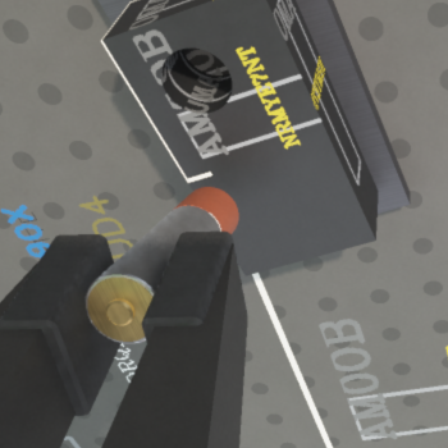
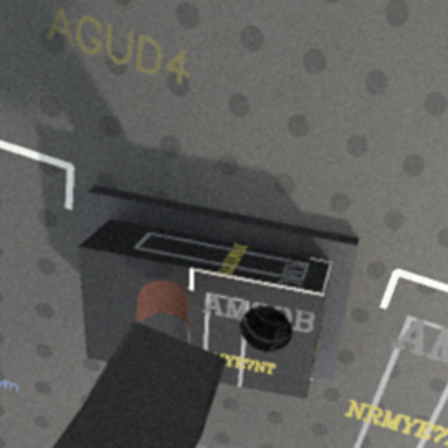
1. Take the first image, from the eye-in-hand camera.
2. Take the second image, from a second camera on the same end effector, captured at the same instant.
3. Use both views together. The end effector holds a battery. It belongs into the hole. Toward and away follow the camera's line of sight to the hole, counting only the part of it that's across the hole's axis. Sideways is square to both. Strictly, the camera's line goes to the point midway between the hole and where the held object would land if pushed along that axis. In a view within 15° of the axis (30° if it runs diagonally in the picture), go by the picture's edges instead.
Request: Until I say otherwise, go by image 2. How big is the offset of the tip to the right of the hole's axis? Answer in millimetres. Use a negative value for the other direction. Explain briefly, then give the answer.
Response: Tip at (163, 300), hole at (266, 329)
Gap along the axis ≈ 7.8 mm
Pushed straight in, it lands at (174, 285)
Its miss has a component of 101.9 px to the left
Scale that way ≈ 4.46 px/mm
Offset = 101.9 / 4.46 = 22.8 mm
So: -22.8
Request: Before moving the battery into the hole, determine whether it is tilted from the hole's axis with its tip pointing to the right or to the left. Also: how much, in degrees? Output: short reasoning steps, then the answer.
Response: Tip at (163, 300)
10 mm back along its center line: (163, 327)
If it were straight, that would be at (147, 322)
The difference has a component of 16.0 px to the right
At about 5.12 px/mm, that's 16.0 / 5.12 = 3.1 mm
Its tail end leans asin(3.1 / 10) = 18° that way, so its tip points to the left
So: left, 18°
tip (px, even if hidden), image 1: (211, 213)
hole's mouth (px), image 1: (196, 81)
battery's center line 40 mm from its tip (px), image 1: (133, 298)
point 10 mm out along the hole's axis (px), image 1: (184, 108)
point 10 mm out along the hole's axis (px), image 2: (257, 351)
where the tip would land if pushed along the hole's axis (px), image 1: (219, 190)
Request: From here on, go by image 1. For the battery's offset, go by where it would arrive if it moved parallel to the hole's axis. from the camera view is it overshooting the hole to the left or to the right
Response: to the right
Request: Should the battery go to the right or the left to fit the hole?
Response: It should go to the left.
